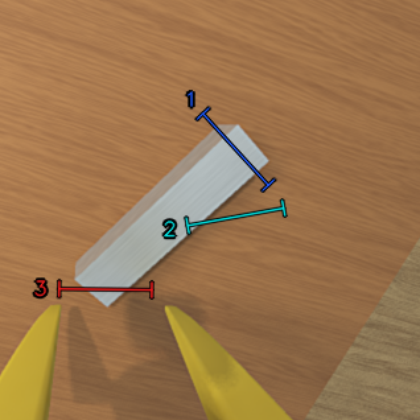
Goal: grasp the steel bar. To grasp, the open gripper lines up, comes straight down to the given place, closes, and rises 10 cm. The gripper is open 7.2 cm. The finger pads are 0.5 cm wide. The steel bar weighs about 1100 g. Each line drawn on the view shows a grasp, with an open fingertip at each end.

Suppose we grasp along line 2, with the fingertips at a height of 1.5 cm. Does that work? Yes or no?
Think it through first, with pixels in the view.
Open fingertips: (187, 225) and (283, 208)
Way in: a finger hits the steel bar at (192, 228).
Answer: No
